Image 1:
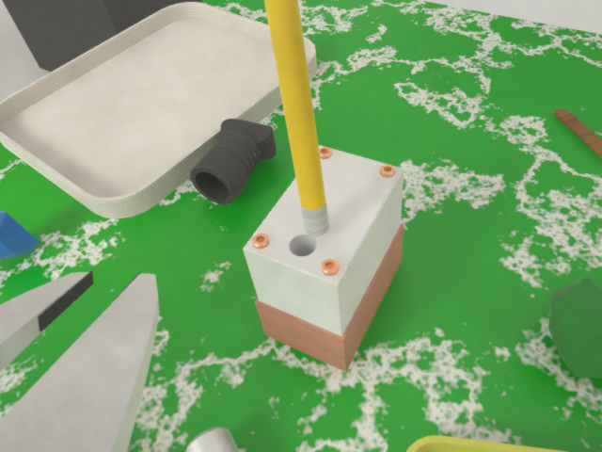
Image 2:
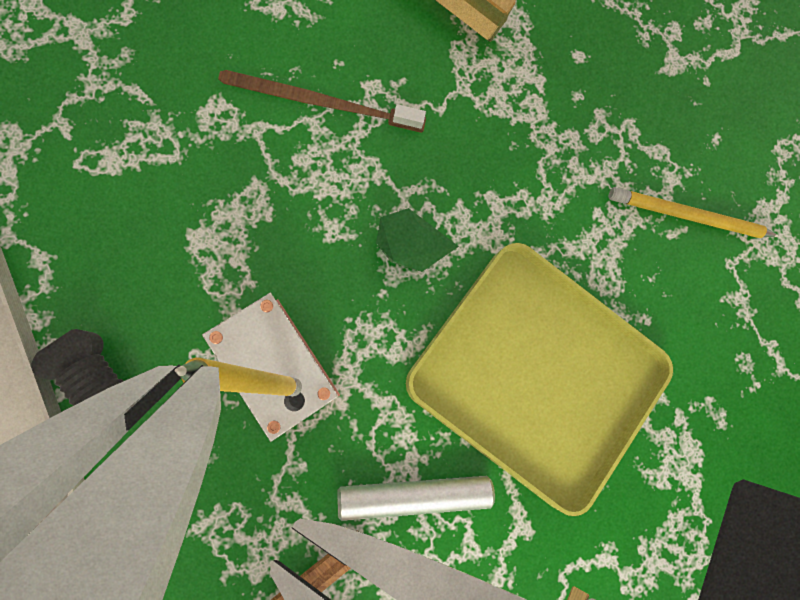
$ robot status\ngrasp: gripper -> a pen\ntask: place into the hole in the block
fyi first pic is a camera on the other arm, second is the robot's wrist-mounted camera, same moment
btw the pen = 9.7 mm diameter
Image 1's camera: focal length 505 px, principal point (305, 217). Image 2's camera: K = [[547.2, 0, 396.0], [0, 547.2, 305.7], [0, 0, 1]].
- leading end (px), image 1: (317, 229)
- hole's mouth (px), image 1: (302, 245)
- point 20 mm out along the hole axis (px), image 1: (297, 211)
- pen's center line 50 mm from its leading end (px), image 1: (299, 114)
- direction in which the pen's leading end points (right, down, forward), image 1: [0.14, 0.78, 0.61]
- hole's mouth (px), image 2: (294, 400)
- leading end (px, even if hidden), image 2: (293, 387)
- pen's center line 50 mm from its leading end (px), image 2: (265, 382)
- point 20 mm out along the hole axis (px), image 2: (291, 402)
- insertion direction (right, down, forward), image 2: [-0.12, 0.13, 0.98]
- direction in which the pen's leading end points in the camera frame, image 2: [0.06, 0.18, 0.98]
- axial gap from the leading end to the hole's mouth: 4.3 mm
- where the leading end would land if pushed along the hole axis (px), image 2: (293, 386)
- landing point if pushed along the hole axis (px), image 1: (318, 236)
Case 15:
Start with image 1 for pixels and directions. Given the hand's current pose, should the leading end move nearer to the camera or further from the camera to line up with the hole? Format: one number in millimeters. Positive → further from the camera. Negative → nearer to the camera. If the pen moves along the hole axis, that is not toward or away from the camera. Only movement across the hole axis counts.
-3.2
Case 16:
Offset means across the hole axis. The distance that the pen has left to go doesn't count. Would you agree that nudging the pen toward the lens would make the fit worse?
No
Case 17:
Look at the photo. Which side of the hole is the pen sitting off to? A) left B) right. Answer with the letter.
B
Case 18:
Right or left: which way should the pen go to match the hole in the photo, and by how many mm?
Left, 6.7 mm
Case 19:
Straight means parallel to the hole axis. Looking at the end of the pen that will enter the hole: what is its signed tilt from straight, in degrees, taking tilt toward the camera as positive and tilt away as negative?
10.8°
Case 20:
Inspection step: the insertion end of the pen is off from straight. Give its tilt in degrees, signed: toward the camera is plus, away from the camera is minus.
10.8°
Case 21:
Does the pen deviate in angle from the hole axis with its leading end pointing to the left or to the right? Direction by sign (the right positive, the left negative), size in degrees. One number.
1.2
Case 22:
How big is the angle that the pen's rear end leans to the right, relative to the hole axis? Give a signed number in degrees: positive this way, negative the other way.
-1.2
